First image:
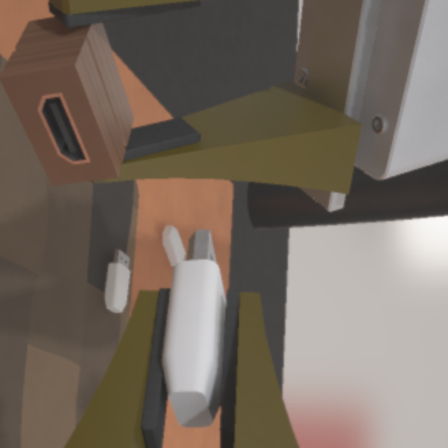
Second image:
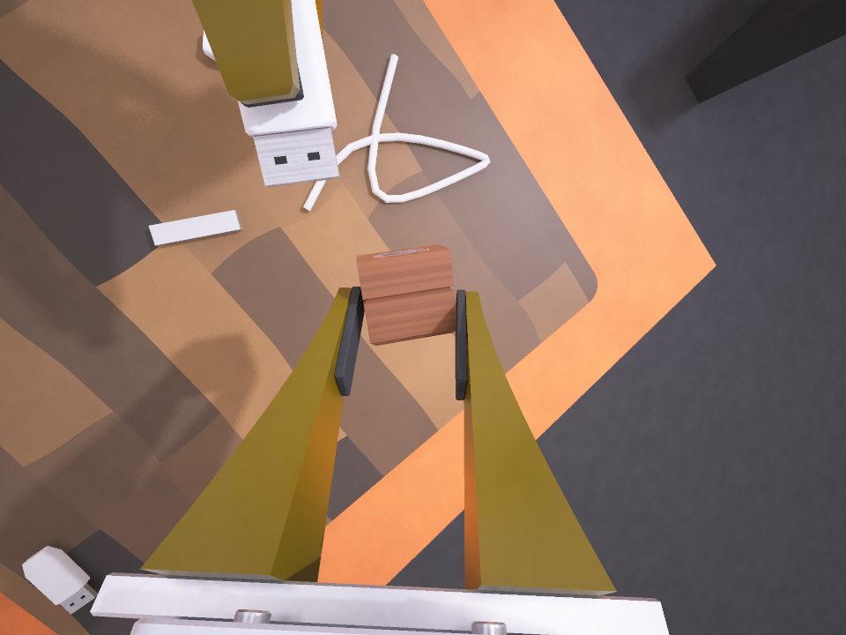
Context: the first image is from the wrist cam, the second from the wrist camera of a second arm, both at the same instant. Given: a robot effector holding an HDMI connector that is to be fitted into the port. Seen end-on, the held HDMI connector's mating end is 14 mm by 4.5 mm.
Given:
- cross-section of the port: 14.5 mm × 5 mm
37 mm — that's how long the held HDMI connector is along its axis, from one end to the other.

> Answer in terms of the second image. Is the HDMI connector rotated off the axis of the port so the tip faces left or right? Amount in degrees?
right, 1 degree
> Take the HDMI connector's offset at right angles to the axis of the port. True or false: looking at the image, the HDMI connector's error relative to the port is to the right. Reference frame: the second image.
False
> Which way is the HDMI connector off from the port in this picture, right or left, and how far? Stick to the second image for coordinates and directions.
Left, 19.4 mm
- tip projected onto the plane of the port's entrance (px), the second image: (323, 279)
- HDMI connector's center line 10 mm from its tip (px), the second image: (292, 126)
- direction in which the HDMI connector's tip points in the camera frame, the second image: [0.12, 0.94, 0.32]
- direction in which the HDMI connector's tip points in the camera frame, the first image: [0.05, -0.82, 0.58]
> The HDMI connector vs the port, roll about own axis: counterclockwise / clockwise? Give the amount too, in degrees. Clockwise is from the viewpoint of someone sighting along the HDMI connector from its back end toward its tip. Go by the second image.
clockwise, 3 degrees
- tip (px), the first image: (204, 255)
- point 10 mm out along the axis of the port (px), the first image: (51, 160)
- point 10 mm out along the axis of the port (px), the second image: (396, 216)
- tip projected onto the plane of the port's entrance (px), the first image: (211, 193)
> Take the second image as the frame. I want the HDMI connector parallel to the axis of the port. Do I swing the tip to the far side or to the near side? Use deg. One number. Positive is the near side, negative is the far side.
+2
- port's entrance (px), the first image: (62, 131)
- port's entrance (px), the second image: (400, 252)
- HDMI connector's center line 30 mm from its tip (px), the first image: (194, 377)
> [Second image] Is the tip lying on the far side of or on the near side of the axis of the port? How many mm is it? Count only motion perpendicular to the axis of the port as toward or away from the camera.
near side, 27.5 mm
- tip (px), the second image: (304, 182)
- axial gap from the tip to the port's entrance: 19.5 mm
